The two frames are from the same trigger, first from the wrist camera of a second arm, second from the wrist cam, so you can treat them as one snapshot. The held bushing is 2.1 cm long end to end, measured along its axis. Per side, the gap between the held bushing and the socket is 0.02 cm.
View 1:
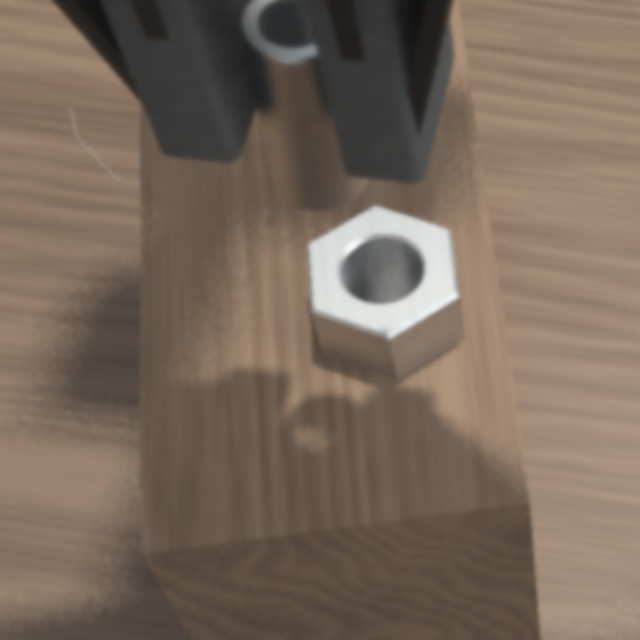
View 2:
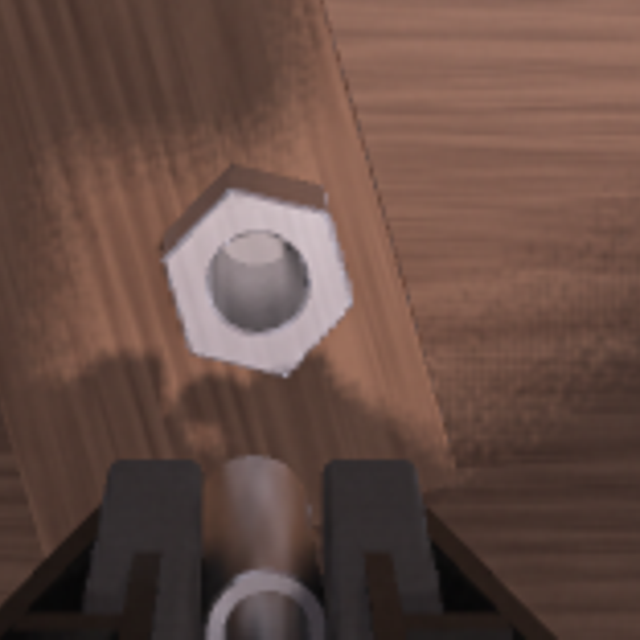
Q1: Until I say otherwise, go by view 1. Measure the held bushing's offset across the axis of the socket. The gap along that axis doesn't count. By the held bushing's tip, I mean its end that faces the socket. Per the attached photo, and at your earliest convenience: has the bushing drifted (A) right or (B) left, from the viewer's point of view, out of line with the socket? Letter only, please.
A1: B

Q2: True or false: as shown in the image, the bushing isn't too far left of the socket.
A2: False

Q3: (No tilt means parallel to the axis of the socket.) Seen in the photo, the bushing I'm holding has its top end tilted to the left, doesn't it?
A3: No

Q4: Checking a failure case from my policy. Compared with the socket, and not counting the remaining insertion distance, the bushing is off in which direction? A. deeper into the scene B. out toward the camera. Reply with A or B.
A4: B
